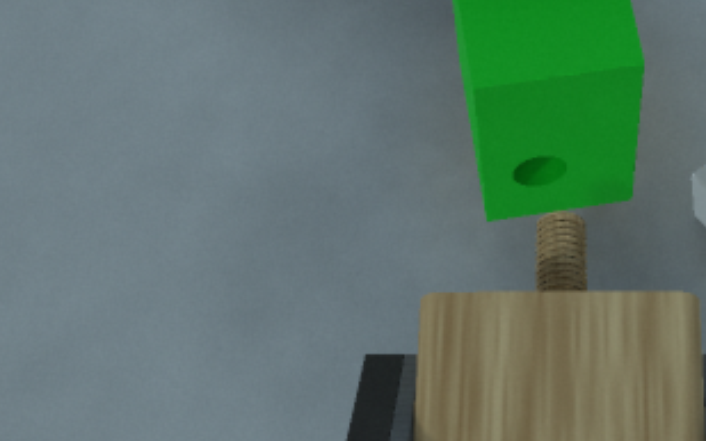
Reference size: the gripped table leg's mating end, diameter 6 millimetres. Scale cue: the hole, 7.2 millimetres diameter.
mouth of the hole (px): [539, 171]
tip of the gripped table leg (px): [561, 224]
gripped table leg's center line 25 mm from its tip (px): [560, 416]
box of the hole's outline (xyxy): [512, 156, 566, 186]
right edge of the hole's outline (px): [567, 166]
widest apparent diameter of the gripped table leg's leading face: 49 px
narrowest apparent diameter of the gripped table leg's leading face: 27 px
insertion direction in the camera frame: [-0.16, -0.92, 0.36]
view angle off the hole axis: 59.0 degrees
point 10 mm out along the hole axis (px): [552, 238]
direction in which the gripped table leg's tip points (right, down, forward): [0.01, -0.90, 0.43]
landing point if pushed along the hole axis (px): [540, 116]
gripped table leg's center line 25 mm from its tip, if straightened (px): [598, 420]
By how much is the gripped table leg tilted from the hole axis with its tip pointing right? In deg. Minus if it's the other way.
9.4
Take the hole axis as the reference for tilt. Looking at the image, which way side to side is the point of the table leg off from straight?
Right
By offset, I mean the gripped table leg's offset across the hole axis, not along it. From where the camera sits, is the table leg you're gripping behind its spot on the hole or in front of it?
In front
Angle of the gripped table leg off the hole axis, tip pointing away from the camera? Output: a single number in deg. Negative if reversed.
5.3
